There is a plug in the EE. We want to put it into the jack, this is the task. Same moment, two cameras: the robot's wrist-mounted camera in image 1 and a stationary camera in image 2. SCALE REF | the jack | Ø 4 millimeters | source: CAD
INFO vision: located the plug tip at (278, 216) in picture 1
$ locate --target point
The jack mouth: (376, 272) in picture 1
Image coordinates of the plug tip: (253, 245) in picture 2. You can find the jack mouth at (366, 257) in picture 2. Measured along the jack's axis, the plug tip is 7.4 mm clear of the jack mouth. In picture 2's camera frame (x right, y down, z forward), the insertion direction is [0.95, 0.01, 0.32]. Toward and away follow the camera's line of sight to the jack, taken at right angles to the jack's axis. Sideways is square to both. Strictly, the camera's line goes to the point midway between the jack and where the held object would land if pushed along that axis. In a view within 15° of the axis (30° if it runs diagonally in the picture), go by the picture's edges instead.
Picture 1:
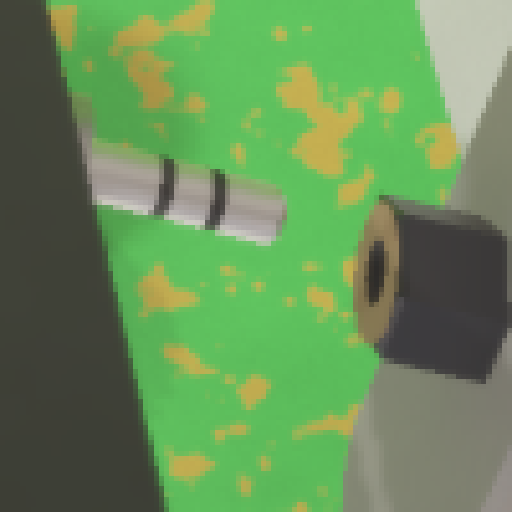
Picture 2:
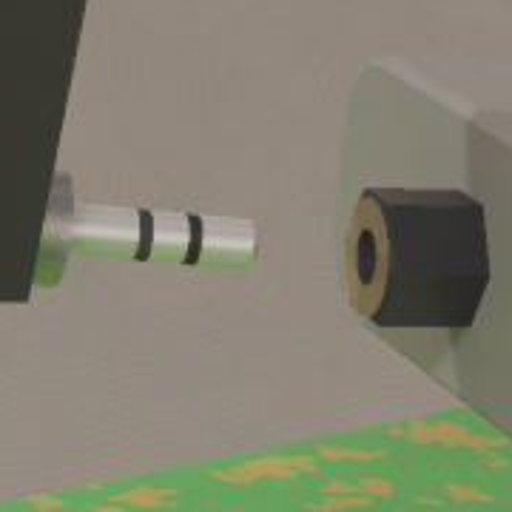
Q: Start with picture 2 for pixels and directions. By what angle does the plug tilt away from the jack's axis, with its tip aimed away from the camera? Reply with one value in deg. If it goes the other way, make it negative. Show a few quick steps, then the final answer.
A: If it were straight, the plug would be seen about 71° from end-on
It's seen about 74° from end-on
Its rear end leans 74 - 71 = 3° away from the camera, so its tip points towards the camera
Answer: -3
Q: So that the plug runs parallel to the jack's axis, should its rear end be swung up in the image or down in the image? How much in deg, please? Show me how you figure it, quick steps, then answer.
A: Tip at (253, 245)
10 mm back along its center line: (114, 232)
If it were straight, that would be at (116, 244)
The difference has a component of 11.4 px up in the image
At about 14.59 px/mm, that's 11.4 / 14.59 = 0.8 mm
Its rear end leans asin(0.8 / 10) = 5° that way, so its tip points down in the image
Answer: 5° down
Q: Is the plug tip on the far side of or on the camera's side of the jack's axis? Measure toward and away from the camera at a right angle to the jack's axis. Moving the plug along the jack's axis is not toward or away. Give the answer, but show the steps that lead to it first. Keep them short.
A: Picture 2: tip at (253, 245), jack at (366, 257)
Picture 1: tip at (278, 216), jack at (376, 272)
Let g be the gap along the axis, d the offset away from picture 2's camera, and s the offset downward in picture 2
s ≈ -0.7 mm
In picture 2 it looks 7.8 mm out along the axis: 0.94 g + 0.35 d = 7.8
In picture 1 it looks -1.8 mm across the axis (down is positive): -0.88 d - 0.48 s = -1.8
Solving: g = 7.4 mm, d = 2.4 mm
Answer: Far side
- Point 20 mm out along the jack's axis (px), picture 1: (79, 201)
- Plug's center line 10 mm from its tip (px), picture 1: (132, 179)
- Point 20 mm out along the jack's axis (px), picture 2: (90, 254)
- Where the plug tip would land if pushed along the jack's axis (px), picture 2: (354, 246)
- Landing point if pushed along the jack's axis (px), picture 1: (388, 242)
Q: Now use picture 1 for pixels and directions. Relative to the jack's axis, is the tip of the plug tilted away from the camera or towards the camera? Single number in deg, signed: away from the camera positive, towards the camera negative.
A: 5
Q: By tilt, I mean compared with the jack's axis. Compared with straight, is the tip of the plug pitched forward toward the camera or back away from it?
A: The tip is pitched back away from the camera.
